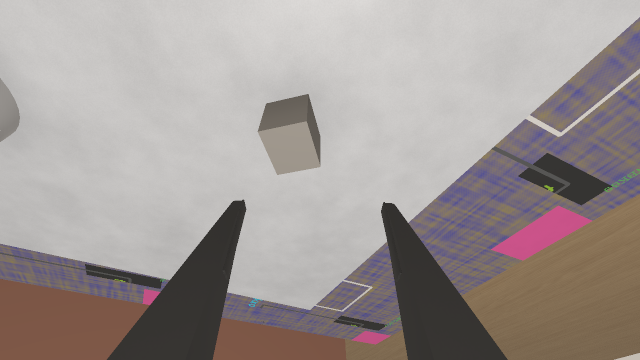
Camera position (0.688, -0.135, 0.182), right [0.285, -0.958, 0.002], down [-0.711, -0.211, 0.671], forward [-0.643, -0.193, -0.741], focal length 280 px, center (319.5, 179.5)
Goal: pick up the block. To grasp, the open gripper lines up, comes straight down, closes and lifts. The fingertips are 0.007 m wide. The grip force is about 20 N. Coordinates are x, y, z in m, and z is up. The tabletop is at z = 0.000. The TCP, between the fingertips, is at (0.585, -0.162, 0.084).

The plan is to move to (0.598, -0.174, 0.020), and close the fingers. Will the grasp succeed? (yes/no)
no

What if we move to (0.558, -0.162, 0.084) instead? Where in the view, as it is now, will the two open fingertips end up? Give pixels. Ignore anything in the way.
(239, 235) and (361, 237)

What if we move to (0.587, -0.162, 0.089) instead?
(244, 207) and (385, 210)

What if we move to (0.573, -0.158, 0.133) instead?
(208, 309) and (379, 311)

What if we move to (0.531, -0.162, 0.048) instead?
(246, 216) and (342, 217)
